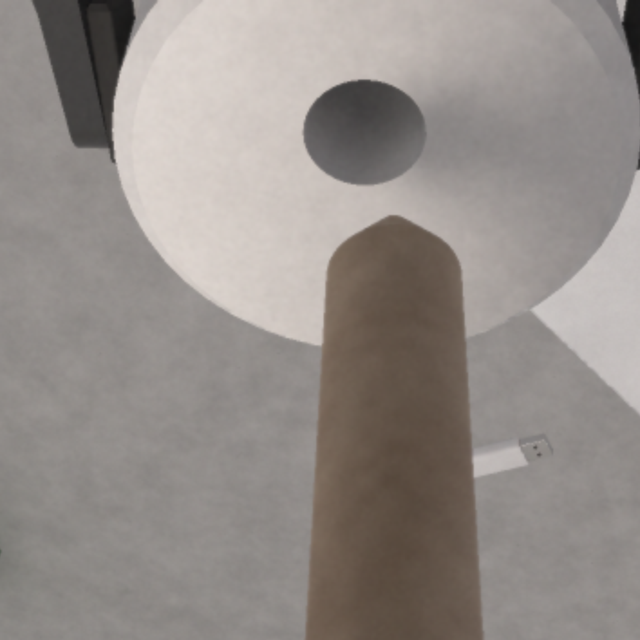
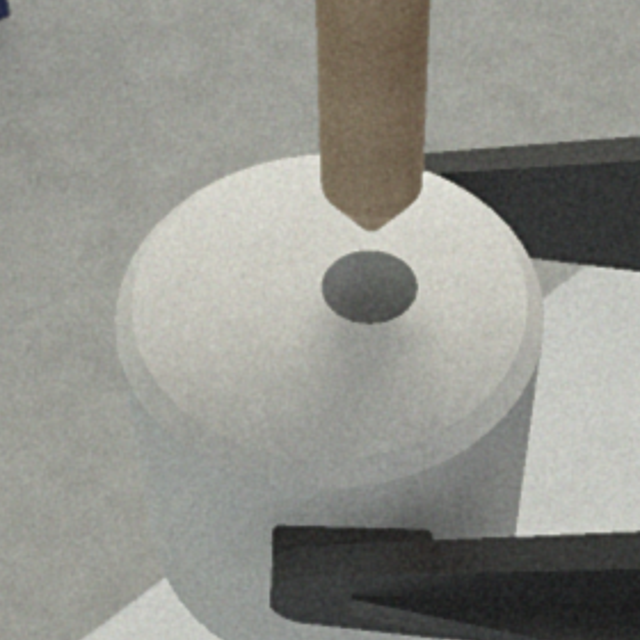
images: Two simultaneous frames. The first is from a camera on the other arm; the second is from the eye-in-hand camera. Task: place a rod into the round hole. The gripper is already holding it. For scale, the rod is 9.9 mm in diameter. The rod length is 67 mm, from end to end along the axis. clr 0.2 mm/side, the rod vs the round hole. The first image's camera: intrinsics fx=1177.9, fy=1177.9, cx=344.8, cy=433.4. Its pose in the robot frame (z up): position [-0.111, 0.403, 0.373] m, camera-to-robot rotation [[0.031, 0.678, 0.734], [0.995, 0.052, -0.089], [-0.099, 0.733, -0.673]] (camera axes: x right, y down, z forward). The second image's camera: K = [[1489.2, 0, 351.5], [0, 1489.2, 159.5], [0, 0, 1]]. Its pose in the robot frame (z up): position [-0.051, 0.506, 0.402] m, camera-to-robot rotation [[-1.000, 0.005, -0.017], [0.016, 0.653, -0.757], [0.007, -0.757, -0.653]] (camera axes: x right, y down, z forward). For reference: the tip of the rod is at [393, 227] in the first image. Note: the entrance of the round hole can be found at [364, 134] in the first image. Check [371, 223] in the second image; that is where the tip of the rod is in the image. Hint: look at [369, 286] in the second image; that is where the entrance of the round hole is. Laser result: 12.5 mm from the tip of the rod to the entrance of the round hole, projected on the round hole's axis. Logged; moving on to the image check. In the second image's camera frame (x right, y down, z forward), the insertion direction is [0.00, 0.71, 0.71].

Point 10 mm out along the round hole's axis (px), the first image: [362, 208]
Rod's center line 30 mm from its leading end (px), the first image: [394, 544]
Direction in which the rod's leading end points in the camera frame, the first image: [0.03, -0.74, 0.67]
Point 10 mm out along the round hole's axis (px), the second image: [369, 222]
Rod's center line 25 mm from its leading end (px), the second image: [372, 28]
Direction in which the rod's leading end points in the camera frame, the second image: [0.00, 0.71, 0.71]
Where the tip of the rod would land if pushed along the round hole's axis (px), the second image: [370, 303]
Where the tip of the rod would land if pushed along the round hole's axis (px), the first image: [393, 133]

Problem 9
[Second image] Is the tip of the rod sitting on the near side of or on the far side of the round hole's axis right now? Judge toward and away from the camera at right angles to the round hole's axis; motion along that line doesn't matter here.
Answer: Near side

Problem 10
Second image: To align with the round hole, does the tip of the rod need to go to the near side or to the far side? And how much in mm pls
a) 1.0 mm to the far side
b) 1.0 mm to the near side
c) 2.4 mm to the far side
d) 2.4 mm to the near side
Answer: c
